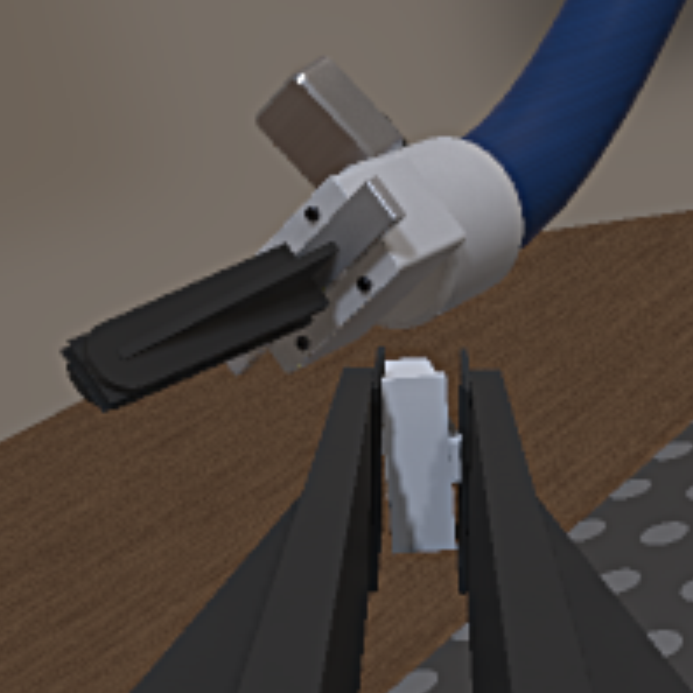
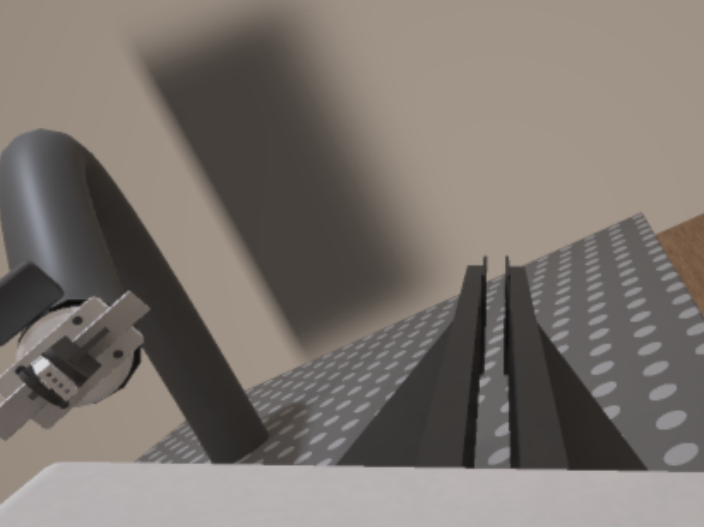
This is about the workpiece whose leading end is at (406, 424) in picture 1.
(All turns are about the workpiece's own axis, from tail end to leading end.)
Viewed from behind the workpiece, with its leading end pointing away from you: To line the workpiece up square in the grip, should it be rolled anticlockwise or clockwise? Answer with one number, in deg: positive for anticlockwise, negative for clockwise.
-5
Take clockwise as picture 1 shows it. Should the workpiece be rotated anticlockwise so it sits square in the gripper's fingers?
no
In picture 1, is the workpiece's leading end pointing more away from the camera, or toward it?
away
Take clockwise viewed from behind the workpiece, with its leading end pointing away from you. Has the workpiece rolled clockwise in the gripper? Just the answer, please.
no
